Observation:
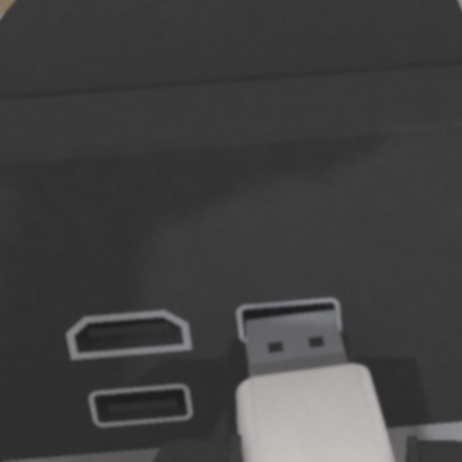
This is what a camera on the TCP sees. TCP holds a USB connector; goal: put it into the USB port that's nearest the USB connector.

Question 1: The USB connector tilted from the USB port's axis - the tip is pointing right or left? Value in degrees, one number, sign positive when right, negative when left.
-8
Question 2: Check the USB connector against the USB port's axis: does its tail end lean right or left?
right
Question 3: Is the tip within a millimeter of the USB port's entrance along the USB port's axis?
yes
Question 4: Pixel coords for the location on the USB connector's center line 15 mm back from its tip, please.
(307,416)
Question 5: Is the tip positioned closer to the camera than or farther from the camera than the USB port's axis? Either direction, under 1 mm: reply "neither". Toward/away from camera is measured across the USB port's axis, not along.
neither
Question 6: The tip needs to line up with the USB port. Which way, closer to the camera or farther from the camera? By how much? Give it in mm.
0.3 mm closer
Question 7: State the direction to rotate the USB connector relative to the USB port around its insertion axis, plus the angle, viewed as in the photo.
counterclockwise, 4°
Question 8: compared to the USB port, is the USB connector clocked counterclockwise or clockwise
clockwise
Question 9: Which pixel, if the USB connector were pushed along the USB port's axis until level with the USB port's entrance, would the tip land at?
(290,322)
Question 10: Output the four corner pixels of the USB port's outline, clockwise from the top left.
(240,308), (334,301), (337,332), (244,339)
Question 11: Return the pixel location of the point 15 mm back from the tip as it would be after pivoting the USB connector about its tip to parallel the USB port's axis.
(289,420)
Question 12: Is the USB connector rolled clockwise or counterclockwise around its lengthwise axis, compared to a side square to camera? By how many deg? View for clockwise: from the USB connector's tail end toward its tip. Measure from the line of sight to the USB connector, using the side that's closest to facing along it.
8 deg clockwise
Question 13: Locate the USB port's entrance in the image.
(289,320)
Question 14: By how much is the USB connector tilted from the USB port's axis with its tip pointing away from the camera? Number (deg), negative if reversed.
1
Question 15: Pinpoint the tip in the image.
(290,327)
